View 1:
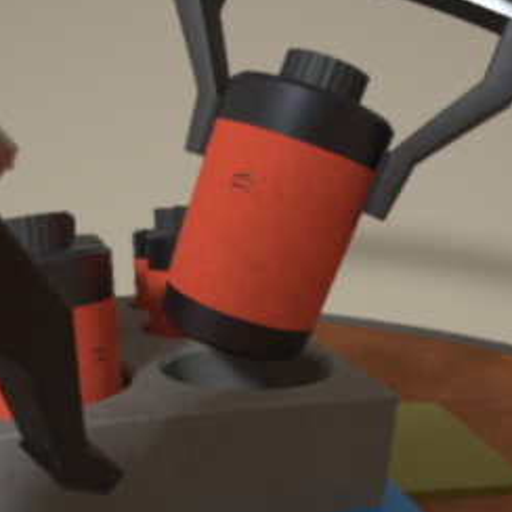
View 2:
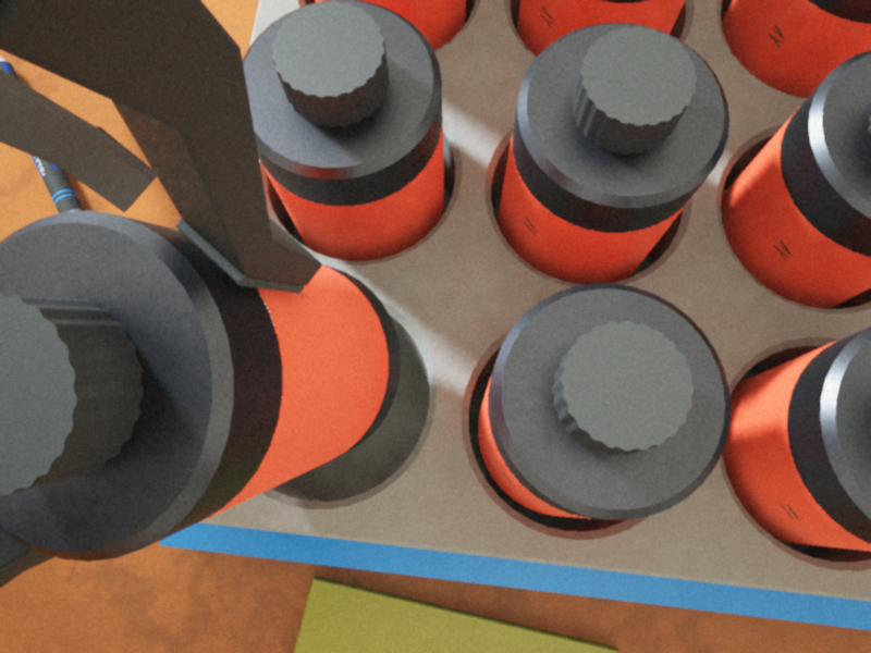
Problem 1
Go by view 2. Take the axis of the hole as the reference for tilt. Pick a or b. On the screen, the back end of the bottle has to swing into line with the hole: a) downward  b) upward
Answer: b

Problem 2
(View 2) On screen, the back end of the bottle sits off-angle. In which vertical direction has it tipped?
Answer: Down

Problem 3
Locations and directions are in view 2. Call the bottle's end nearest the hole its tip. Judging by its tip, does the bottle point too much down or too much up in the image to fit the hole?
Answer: up

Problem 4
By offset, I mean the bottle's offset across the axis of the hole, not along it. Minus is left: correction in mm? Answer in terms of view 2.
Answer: 1.8 mm

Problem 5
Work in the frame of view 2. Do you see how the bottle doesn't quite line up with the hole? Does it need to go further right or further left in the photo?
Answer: It needs to go further right.

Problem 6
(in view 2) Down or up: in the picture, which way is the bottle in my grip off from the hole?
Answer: up

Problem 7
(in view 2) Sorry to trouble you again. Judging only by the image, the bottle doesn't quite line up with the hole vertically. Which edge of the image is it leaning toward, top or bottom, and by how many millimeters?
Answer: Top, 6.3 mm

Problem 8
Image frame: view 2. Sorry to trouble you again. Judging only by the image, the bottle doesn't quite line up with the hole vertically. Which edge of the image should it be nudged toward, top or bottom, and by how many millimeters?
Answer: Bottom, 6.3 mm

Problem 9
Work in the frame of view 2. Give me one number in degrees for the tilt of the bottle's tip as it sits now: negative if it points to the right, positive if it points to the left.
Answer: -13°

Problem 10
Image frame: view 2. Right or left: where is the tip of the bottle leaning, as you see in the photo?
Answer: right

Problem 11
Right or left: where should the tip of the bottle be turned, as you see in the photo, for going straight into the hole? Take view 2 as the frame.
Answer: left
